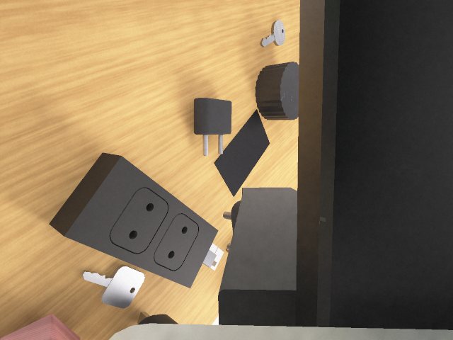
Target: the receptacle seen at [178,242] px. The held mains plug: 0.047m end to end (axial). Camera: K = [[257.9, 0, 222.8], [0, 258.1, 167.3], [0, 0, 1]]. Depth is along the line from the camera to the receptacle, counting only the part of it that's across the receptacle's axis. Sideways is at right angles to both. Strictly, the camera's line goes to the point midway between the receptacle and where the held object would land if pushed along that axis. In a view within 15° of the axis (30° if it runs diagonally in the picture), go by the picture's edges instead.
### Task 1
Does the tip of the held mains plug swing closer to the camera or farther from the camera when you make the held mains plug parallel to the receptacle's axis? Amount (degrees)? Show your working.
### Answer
If it were straight, the held mains plug would be seen about 54° from end-on
It's seen about 33° from end-on
Its back end leans 54 - 33 = 21° closer to the camera, so its tip points farther from the camera
Answer: closer, 21 degrees
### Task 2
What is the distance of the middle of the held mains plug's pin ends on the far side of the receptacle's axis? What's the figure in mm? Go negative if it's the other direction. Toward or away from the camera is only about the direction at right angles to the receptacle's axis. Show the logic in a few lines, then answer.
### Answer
Tip at (227, 230), receptacle at (178, 242)
Gap along the axis ≈ 44.4 mm
Pushed straight in, it lands at (179, 213)
Its miss has a component of 9.9 px closer to the camera
Scale that way ≈ 1.01 px/mm
Offset = 9.9 / 1.01 = 9.8 mm
Answer: -9.8
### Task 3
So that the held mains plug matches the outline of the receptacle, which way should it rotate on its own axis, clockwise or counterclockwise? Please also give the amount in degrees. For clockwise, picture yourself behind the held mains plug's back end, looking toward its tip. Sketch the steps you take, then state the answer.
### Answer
Across its tip, its midline runs from (225, 211) to (229, 250)
Matched to the receptacle, that would run from (236, 213) to (218, 248)
So it's rolled about 40° counterclockwise
Answer: clockwise, 40 degrees
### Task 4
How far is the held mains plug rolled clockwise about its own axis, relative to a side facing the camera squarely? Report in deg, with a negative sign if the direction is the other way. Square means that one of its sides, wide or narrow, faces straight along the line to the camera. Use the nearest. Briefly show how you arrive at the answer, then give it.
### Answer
Across its tip, its midline runs from (225, 211) to (229, 250)
Square to the camera, that would run from (232, 211) to (222, 250)
So it's rolled about 26° counterclockwise
Answer: -26
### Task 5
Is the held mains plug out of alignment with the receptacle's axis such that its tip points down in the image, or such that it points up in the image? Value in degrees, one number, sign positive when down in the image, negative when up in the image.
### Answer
1
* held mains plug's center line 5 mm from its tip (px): (232, 232)
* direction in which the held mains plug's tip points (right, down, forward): [-0.51, 0.06, 0.86]
